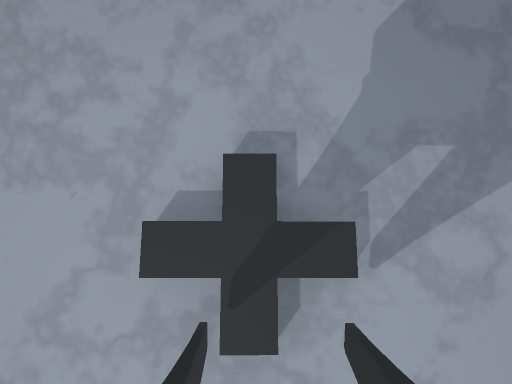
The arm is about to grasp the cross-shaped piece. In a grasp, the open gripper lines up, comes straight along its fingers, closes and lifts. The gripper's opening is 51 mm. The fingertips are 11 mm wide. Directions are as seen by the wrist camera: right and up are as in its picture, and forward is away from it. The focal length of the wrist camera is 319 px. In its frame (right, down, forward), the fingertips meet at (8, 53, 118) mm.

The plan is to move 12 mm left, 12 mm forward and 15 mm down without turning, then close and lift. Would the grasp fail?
Yes

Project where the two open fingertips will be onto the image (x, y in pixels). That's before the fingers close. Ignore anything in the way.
(182, 358) and (307, 359)

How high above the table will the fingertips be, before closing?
17 mm

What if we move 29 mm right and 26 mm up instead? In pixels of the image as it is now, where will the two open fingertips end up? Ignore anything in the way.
(284, 265) and (421, 266)
